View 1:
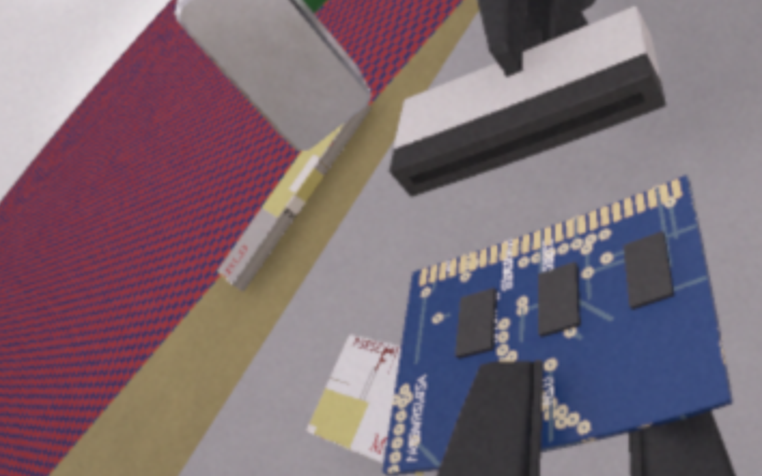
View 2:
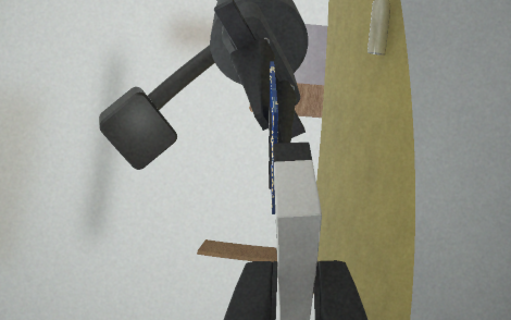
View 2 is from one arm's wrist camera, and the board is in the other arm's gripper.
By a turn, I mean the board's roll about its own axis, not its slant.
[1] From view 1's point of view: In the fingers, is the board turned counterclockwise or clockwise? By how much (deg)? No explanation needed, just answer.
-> counterclockwise, 26 degrees

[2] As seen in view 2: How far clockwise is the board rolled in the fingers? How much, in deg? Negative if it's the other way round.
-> 26

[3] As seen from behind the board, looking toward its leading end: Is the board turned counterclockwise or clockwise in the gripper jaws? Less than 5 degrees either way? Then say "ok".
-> counterclockwise

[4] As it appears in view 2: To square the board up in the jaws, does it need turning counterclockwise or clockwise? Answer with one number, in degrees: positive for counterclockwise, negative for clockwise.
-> 26
